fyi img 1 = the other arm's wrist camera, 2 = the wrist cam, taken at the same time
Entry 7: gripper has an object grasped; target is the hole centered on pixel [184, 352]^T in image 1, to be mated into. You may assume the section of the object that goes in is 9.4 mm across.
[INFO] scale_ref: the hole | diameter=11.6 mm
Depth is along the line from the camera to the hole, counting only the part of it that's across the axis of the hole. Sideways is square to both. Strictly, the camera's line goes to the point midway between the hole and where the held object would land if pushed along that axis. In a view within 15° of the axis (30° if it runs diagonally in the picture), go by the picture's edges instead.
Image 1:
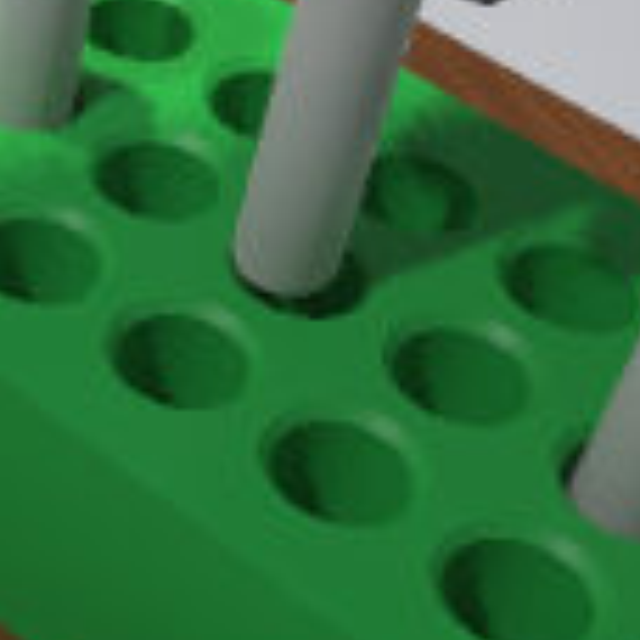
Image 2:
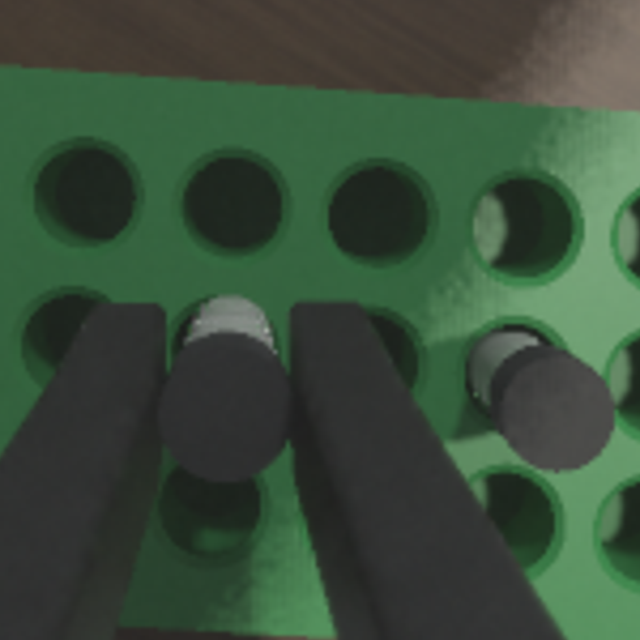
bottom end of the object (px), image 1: (283,263)
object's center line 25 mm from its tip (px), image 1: (349,34)
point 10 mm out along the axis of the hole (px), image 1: (205,268)
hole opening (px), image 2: (231,207)
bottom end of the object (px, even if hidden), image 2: (229,336)
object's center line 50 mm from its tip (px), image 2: (226,410)
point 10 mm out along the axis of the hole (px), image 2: (230,211)
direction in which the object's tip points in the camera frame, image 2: [-0.07, 0.04, 1.00]
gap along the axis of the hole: 1.1 mm
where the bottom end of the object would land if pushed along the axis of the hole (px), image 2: (230,335)
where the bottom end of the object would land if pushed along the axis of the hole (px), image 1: (280,272)
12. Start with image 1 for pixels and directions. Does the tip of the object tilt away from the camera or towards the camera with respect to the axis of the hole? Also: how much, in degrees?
towards, 1°
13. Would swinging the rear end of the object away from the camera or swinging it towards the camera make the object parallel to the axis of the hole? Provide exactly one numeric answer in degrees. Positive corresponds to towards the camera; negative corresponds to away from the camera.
+1
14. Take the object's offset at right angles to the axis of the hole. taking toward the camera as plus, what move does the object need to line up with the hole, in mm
+13.1 mm
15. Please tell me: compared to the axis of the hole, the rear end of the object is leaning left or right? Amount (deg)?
0°
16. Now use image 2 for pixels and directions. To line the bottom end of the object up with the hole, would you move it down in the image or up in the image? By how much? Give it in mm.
up, 14.5 mm
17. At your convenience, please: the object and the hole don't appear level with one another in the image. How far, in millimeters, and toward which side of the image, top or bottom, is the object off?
Toward the bottom, 14.5 mm
